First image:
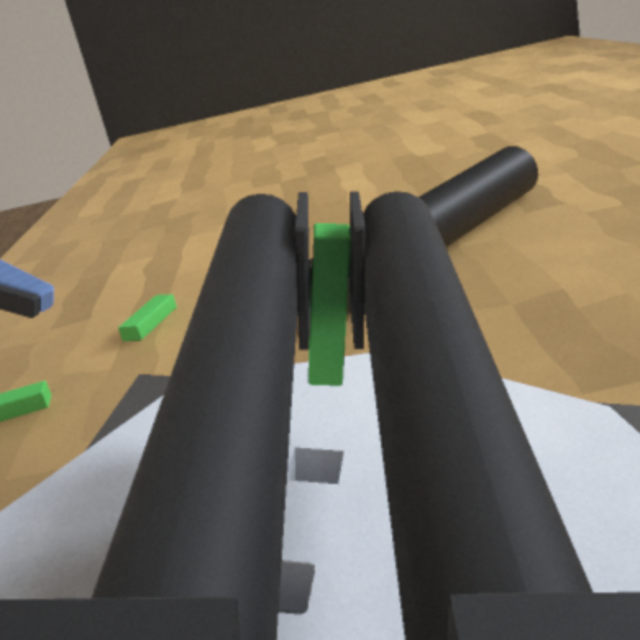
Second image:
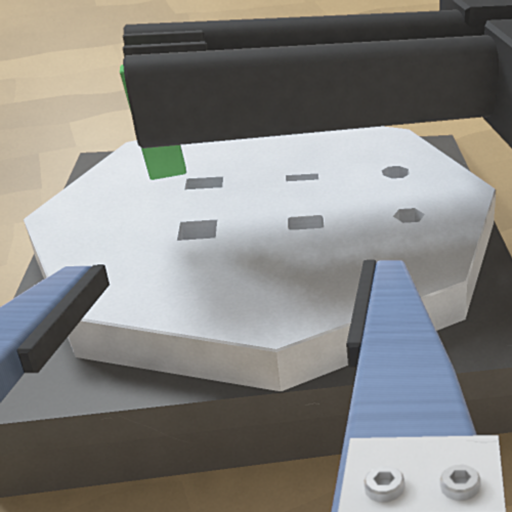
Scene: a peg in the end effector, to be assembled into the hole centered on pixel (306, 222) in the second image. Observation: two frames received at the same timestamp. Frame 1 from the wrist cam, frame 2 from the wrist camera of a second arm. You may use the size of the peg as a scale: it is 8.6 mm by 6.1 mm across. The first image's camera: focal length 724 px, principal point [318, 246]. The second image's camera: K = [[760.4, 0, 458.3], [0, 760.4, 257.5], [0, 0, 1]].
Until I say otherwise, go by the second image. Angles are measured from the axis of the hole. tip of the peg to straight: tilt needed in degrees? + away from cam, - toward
+3°
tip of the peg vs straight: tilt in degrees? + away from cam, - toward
-3°
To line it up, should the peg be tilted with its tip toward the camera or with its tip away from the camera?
Tilt it 3° with its tip away from the camera.
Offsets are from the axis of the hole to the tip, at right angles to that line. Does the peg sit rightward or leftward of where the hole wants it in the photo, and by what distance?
Leftward, 31.7 mm
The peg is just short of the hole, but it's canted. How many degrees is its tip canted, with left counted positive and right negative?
-4°
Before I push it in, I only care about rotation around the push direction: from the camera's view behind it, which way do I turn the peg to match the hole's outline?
Clockwise
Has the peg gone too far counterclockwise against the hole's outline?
Yes
